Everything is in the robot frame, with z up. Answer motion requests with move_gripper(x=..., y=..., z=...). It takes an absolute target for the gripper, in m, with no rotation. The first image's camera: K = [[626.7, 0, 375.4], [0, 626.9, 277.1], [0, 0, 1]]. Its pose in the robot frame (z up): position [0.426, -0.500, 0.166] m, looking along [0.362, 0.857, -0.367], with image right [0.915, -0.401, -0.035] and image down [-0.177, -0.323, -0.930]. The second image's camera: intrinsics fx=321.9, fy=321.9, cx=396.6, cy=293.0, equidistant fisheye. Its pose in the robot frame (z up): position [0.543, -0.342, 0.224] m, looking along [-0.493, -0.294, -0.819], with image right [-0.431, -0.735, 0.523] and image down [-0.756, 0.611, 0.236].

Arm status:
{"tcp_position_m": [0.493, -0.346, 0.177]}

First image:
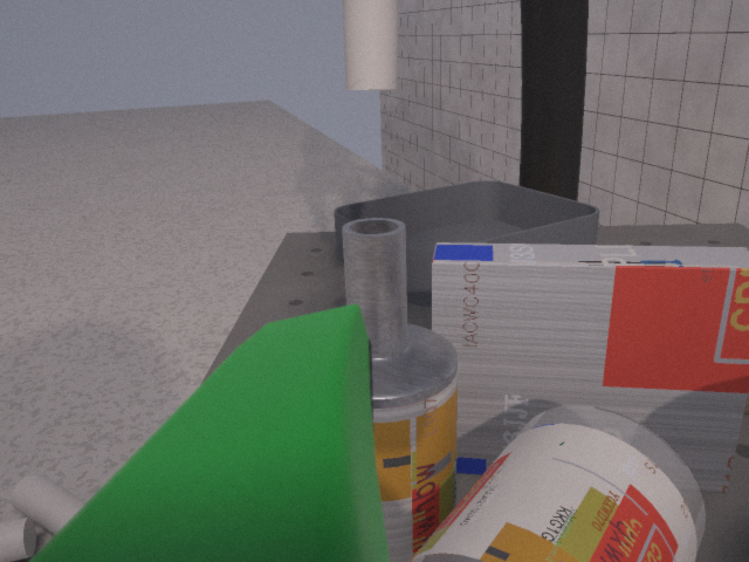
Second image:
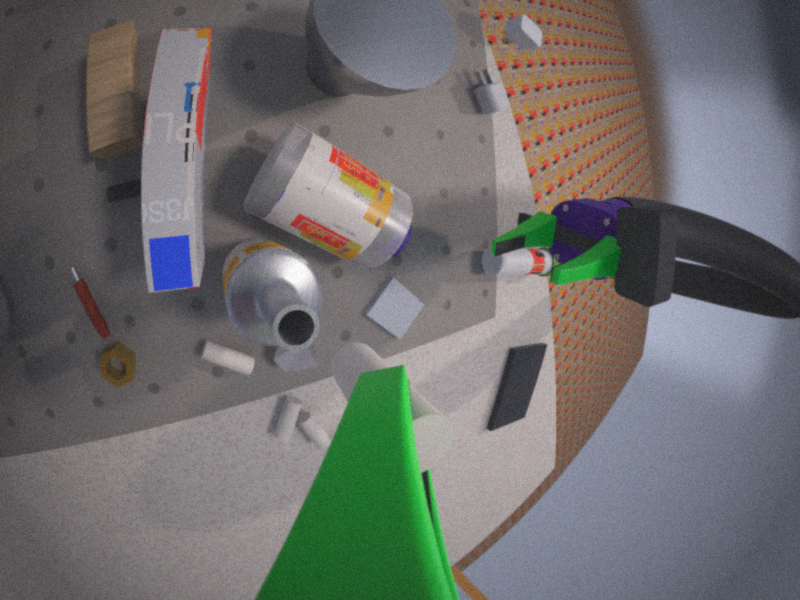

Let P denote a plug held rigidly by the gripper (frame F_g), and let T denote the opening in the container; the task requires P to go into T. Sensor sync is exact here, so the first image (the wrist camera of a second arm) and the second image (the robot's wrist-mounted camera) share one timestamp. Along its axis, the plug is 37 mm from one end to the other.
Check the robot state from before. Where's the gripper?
[0.493, -0.346, 0.177]
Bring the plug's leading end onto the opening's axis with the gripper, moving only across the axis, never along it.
move_gripper(x=0.495, y=-0.340, z=0.177)
